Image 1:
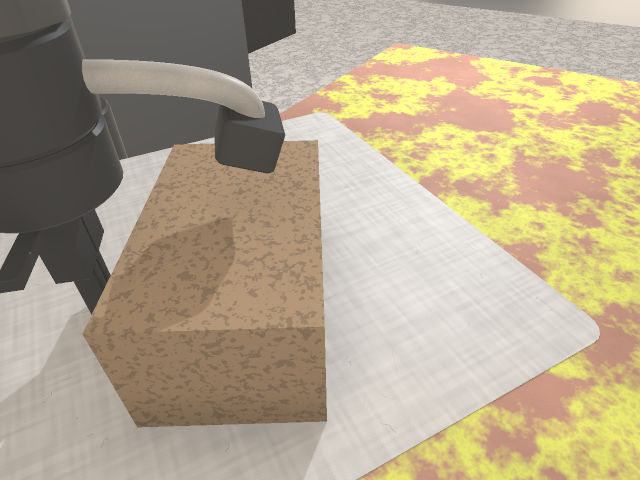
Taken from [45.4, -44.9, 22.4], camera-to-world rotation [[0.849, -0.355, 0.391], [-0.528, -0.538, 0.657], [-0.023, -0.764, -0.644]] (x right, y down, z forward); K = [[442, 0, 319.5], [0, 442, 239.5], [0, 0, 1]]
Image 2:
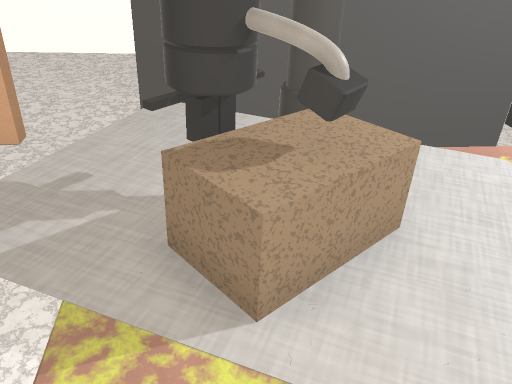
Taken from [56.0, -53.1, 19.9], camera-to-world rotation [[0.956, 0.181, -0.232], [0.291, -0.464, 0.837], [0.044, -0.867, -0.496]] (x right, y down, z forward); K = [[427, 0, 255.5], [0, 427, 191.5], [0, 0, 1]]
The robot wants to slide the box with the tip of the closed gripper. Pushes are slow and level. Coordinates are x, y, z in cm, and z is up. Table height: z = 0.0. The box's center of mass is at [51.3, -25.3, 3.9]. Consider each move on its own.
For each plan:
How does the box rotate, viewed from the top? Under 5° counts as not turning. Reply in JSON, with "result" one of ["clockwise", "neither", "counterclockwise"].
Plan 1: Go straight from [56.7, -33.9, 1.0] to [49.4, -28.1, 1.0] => {"result": "clockwise"}
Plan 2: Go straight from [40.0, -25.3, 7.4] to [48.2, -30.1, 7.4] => {"result": "counterclockwise"}
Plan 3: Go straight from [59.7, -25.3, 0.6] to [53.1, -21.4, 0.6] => {"result": "counterclockwise"}
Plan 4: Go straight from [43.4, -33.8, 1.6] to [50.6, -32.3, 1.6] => {"result": "counterclockwise"}
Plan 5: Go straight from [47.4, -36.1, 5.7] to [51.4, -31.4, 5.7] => {"result": "counterclockwise"}
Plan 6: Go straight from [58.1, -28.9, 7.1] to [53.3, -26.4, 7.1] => {"result": "neither"}
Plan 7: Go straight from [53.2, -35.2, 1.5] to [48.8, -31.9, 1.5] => {"result": "clockwise"}
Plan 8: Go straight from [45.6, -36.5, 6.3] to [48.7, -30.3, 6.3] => {"result": "neither"}
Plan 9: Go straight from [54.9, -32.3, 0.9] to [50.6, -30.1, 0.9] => {"result": "clockwise"}
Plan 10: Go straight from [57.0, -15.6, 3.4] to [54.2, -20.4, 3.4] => {"result": "neither"}
